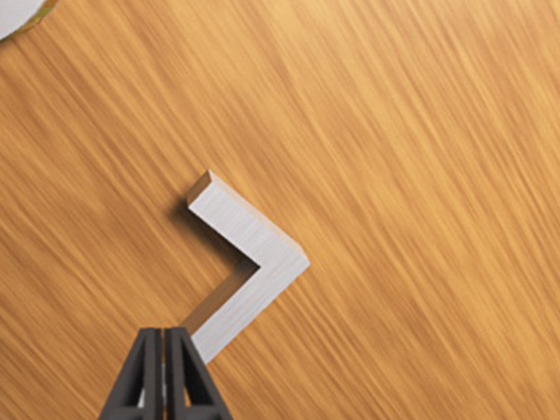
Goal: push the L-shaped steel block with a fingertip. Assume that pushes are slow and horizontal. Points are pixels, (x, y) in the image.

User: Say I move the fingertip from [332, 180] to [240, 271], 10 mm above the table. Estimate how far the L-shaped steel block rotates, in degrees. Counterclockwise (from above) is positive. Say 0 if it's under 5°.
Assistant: 0
